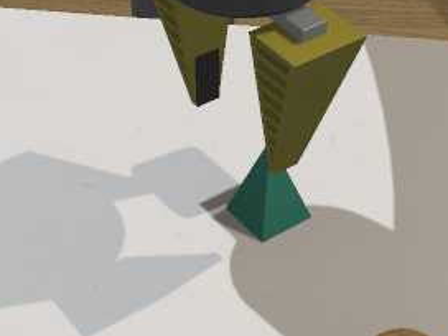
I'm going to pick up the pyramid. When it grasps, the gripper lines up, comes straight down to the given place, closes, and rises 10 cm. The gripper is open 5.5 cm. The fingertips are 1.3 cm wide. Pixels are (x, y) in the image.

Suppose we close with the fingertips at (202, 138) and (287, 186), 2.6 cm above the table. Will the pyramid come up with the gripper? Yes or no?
Yes
